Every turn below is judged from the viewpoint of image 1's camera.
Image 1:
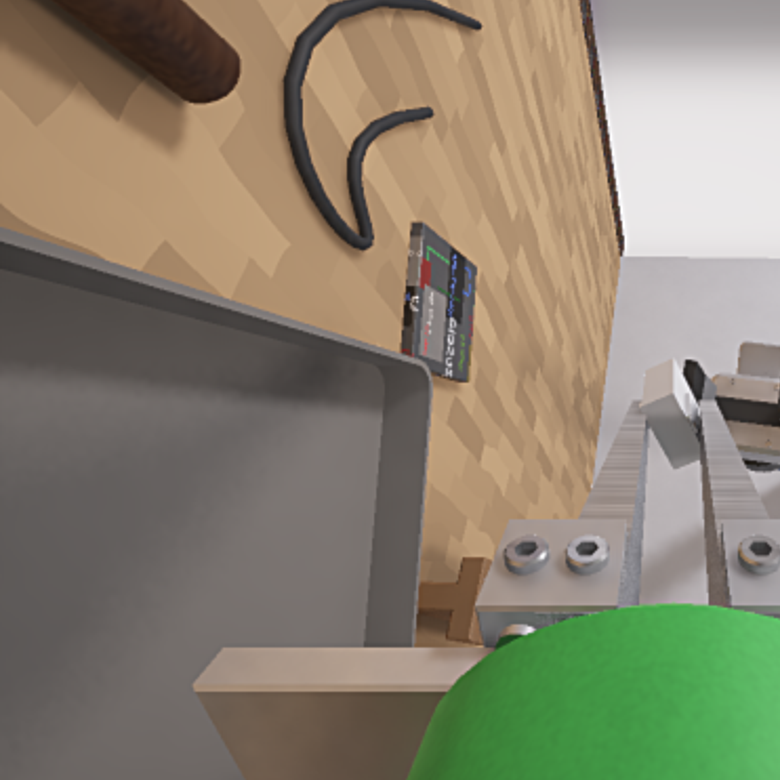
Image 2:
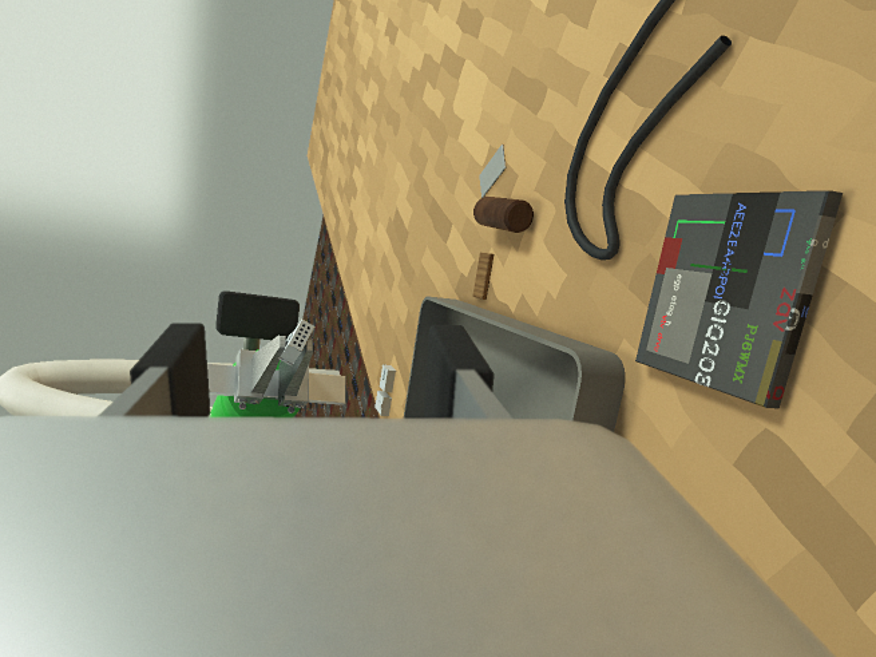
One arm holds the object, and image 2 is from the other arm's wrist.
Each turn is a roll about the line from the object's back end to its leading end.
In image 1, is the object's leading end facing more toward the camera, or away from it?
away
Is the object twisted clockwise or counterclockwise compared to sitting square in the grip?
counterclockwise
